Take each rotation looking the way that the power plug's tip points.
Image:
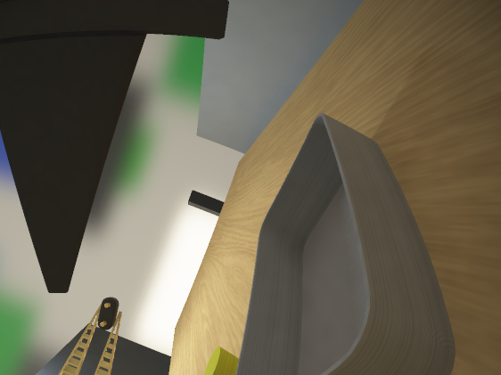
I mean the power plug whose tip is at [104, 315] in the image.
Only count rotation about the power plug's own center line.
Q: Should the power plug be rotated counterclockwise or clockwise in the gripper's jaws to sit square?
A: counterclockwise
